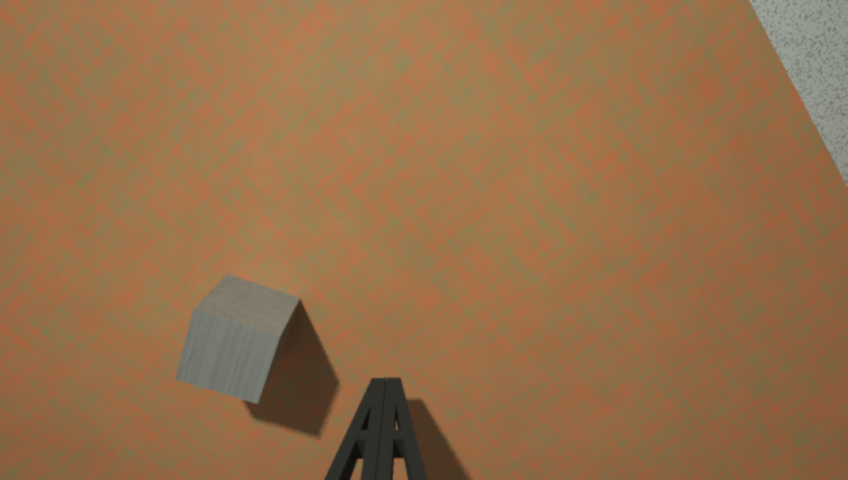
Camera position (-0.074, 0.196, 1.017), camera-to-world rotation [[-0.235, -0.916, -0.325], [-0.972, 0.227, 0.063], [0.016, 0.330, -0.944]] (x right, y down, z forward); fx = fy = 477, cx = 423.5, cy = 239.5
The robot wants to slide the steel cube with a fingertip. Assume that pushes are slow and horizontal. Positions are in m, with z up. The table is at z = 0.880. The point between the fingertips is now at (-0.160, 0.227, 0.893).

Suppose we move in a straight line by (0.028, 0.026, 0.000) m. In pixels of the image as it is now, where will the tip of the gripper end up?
(273, 323)

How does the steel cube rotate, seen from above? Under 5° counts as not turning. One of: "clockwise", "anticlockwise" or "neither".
anticlockwise

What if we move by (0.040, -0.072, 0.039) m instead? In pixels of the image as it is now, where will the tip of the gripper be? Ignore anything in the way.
(682, 260)

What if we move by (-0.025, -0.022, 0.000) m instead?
(471, 432)

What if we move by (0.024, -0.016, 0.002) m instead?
(417, 307)
